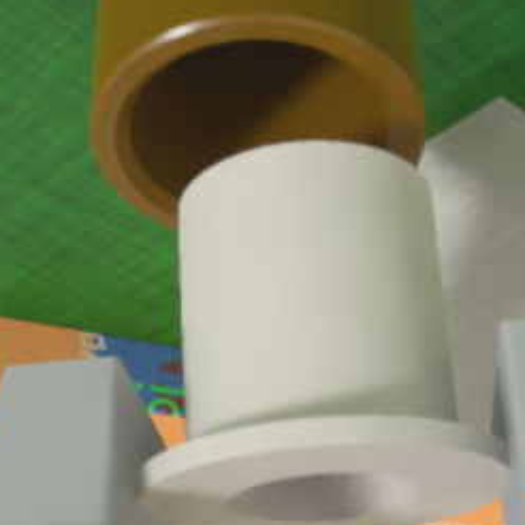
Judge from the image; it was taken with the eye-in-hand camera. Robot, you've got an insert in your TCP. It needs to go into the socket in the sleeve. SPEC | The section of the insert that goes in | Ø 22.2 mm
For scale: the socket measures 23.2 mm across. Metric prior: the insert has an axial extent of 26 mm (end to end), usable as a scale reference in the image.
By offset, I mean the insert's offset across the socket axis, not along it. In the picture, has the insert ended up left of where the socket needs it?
No

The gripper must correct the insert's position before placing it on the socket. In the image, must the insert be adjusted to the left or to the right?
To the left

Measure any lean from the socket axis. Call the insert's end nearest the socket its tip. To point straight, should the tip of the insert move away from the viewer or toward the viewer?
away

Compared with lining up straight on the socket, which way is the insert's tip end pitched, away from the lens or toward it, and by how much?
Toward the lens, 9°

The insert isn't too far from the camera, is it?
Yes, it is.

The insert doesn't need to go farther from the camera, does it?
No, it doesn't.

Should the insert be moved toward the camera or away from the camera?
toward the camera
